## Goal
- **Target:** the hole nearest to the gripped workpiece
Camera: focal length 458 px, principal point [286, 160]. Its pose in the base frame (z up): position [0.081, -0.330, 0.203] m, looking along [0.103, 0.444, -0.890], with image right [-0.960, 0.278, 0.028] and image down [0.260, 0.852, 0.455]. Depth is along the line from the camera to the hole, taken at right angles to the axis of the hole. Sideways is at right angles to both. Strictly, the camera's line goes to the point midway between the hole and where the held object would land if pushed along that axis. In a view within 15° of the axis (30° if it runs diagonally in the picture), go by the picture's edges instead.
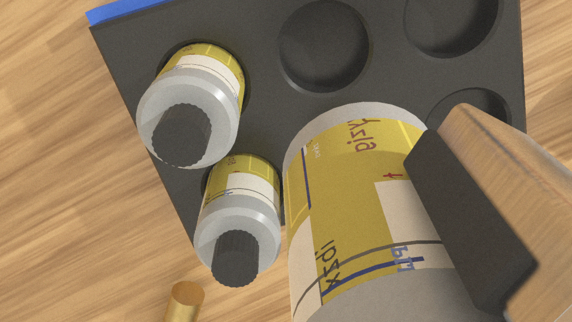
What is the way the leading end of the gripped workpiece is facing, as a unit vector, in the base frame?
[-0.02, -0.15, -0.99]

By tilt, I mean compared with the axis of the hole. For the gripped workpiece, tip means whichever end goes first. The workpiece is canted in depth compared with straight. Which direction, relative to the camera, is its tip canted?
Toward the camera

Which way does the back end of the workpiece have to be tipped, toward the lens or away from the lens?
Toward the lens

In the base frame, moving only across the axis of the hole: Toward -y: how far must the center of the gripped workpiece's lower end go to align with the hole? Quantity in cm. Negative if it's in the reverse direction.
0.18

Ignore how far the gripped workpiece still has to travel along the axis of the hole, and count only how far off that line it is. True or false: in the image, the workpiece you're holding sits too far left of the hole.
True

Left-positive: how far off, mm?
2.9 mm

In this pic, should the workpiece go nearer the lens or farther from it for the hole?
Nearer

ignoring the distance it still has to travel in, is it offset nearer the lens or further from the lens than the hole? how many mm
further from the lens, 1.4 mm

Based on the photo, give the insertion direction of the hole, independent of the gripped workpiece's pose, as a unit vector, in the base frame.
[0.00, 0.00, -1.00]

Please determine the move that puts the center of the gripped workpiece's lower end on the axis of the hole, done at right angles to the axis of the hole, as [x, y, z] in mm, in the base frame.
[-2.7, -1.8, 0.0]

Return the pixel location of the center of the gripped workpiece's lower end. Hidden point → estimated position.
[357, 164]

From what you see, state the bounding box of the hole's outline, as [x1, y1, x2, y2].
[279, 4, 369, 94]

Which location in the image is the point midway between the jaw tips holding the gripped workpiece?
[386, 265]

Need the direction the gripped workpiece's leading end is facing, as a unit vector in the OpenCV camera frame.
[-0.05, -0.59, 0.81]

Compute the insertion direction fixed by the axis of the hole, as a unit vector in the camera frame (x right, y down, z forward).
[-0.03, -0.45, 0.89]

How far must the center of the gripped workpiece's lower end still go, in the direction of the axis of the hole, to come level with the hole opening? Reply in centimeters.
Hard to tell from nearly end-on: roughly 7.50 to 9.40 cm. A look from the side would help.

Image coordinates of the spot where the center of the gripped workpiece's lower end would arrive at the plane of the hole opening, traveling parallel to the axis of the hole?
[318, 57]
